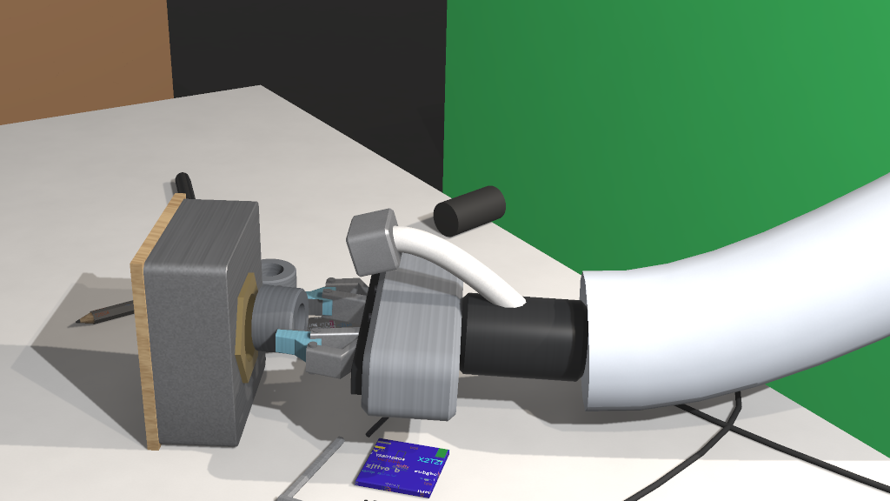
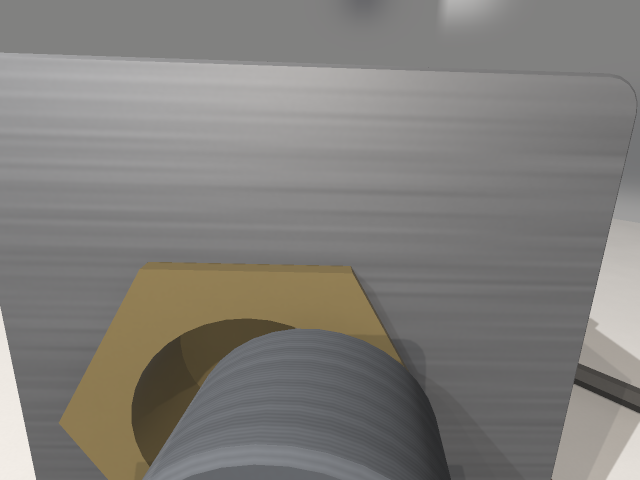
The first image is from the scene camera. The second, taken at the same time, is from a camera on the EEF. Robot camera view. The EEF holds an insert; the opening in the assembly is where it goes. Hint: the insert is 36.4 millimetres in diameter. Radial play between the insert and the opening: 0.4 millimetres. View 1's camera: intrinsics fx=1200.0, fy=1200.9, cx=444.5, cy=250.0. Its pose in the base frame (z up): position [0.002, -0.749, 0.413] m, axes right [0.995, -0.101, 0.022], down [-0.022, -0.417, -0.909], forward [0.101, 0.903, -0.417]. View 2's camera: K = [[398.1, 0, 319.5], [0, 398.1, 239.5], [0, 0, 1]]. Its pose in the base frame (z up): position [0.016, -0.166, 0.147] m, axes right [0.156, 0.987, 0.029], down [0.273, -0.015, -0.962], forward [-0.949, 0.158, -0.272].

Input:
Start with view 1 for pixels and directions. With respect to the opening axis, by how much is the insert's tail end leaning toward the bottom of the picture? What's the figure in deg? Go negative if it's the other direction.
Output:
4

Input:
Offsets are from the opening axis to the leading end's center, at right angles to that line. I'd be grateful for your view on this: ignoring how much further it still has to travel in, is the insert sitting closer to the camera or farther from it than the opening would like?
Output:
farther

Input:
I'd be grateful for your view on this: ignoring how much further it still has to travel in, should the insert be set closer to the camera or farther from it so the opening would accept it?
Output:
closer

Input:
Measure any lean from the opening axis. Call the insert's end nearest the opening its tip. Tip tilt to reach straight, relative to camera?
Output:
6° toward the camera.

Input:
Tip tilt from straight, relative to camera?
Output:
6° away from the camera.

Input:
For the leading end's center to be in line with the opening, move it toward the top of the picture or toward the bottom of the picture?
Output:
Down

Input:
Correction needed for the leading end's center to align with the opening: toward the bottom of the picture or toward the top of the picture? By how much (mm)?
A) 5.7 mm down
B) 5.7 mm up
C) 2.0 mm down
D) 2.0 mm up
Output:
A
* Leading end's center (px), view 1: (261, 317)
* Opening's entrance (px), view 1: (251, 327)
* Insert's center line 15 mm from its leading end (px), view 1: (288, 320)
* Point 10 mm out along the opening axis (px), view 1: (269, 328)
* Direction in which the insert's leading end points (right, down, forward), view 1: [-0.99, -0.09, 0.14]
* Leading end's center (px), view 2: (313, 439)
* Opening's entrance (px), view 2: (250, 424)
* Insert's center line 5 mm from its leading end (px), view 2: (308, 466)
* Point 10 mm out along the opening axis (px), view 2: (239, 478)
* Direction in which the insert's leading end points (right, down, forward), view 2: [0.11, -0.27, 0.96]
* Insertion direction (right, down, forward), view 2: [-0.02, -0.27, 0.96]
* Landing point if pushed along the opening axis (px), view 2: (313, 419)
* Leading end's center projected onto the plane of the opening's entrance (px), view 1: (254, 317)
